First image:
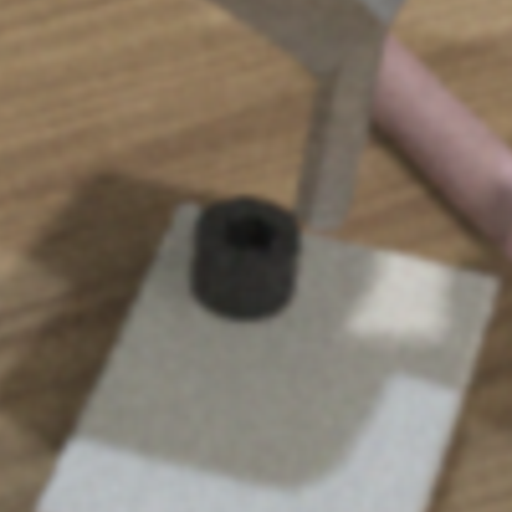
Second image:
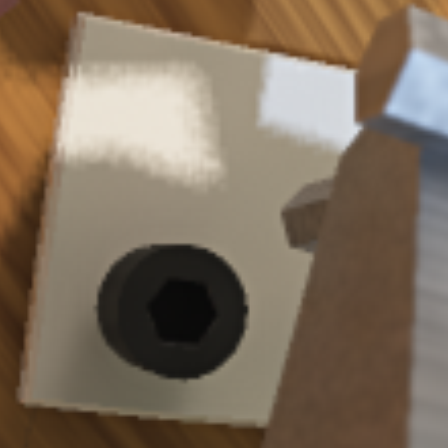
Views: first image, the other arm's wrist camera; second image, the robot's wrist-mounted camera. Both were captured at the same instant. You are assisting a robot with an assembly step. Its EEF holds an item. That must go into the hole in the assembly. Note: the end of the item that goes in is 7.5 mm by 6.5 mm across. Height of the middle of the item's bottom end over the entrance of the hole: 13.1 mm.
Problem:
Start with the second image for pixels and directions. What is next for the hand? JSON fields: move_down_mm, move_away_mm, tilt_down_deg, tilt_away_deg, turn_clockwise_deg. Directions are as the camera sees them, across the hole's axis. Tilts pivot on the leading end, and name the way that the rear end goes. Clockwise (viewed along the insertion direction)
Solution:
{"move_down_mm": 10.1, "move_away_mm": -9.2, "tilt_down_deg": 3, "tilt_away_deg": 1, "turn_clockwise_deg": -9}
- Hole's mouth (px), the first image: [248, 231]
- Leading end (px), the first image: [319, 215]
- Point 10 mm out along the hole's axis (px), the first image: [254, 175]
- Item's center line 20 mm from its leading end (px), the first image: [345, 92]
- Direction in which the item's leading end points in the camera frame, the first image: [-0.08, 0.66, 0.75]
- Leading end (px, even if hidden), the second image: [311, 221]
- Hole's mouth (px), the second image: [183, 312]
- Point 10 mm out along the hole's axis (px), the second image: [213, 317]
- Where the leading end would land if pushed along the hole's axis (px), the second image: [264, 224]
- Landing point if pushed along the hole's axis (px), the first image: [309, 289]
